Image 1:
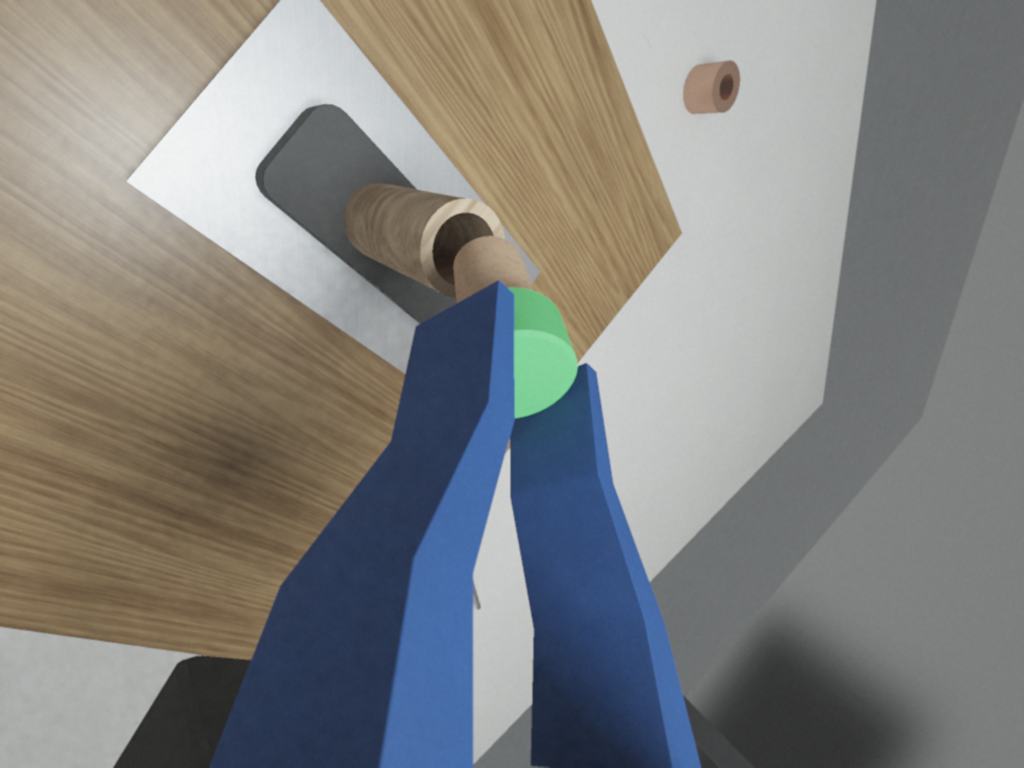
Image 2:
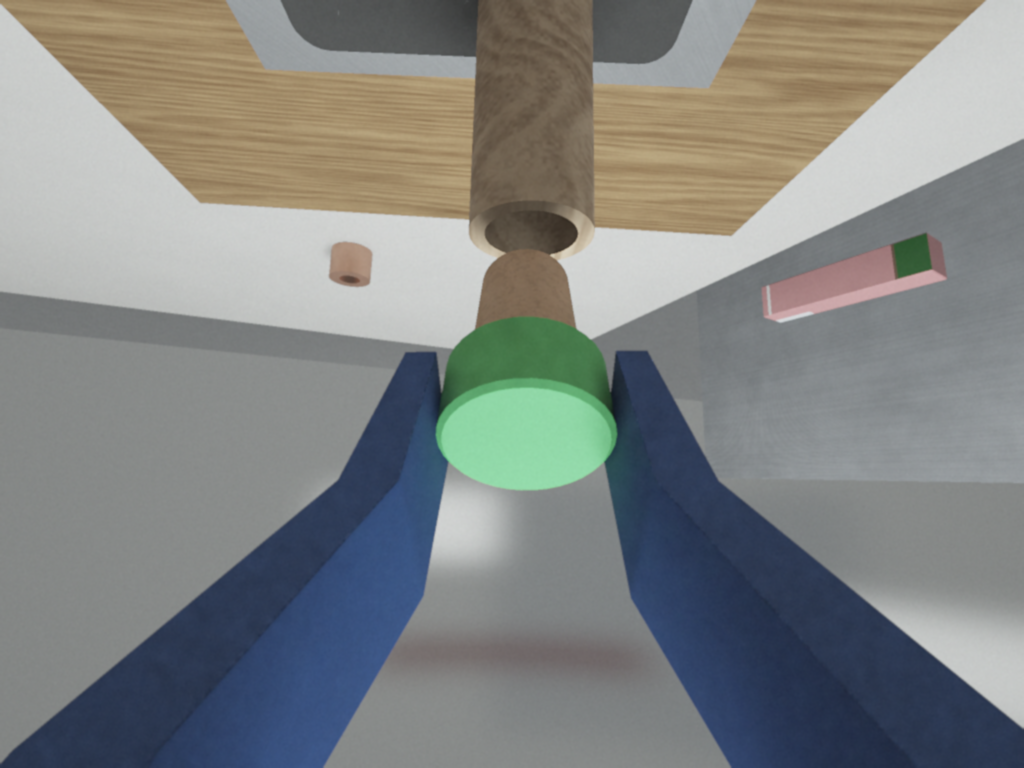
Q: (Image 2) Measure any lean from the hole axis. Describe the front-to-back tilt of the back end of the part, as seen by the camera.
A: Leaning toward the camera

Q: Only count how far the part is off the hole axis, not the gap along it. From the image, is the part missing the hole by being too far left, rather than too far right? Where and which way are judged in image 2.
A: Yes

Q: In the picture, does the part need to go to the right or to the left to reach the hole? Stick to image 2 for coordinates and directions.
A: It needs to go to the right.

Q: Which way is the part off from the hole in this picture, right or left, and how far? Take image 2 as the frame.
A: Left, 1 mm

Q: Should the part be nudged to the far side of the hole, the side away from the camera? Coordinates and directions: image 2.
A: Yes

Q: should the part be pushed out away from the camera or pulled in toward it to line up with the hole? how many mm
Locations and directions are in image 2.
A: pushed out away from the camera, 2 mm

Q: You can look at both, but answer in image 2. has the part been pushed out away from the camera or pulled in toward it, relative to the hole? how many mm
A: pulled in toward the camera, 2 mm
